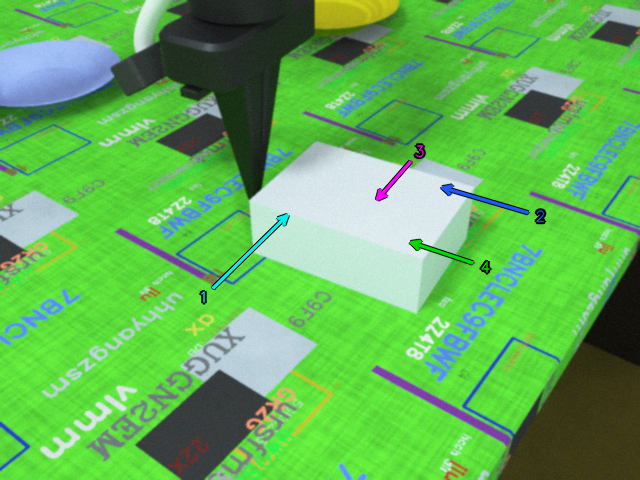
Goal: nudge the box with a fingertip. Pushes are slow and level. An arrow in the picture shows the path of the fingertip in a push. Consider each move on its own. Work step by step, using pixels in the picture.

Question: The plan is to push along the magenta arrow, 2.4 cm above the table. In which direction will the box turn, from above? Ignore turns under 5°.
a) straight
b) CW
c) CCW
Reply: Center of mass: (362, 220)
Path: (410, 161) to (377, 198)
Looking along the push, its line passes 0.1 cm right of the center of mass.
That leaves almost no lever to turn it.
Answer: a

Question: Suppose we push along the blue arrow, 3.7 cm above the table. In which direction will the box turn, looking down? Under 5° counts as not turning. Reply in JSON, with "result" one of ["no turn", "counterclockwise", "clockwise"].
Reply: Center of mass: (362, 220)
Path: (527, 212) to (443, 187)
Looking along the push, its line passes 4.2 cm right of the center of mass.
Pushing on the right turns it counterclockwise.
Answer: {"result": "counterclockwise"}
